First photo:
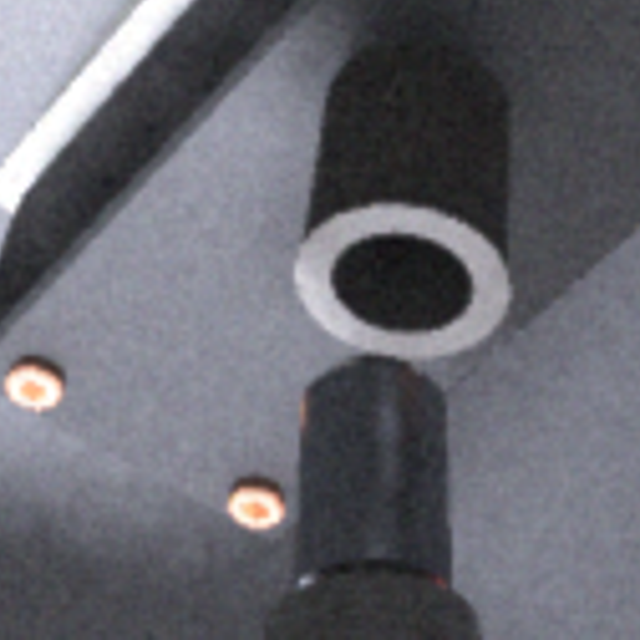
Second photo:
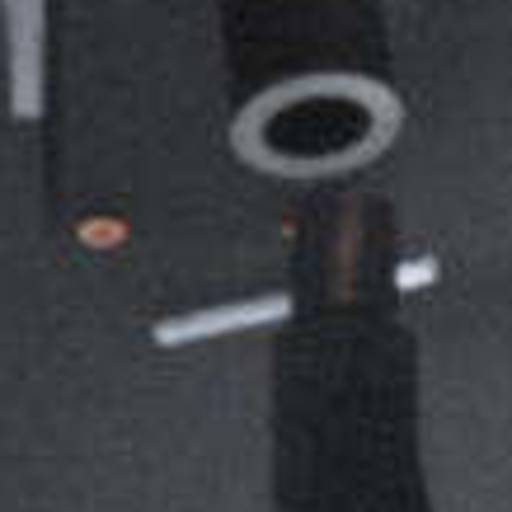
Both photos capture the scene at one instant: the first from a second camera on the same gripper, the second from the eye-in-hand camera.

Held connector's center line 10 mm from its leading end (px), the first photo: (373, 552)
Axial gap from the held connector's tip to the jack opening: 7.8 mm
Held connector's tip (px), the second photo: (342, 204)
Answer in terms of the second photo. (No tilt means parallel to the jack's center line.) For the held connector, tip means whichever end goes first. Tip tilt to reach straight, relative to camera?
3° toward the camera.
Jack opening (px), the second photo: (317, 127)
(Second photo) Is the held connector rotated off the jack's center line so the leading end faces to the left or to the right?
Right
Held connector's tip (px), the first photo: (373, 383)
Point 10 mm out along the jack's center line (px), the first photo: (388, 423)
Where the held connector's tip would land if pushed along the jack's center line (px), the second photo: (331, 126)
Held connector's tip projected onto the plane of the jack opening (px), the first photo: (385, 277)
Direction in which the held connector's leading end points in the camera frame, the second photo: [0.01, -0.94, 0.34]
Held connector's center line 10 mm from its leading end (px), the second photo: (343, 306)
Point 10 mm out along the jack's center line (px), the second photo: (331, 228)
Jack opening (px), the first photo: (401, 283)
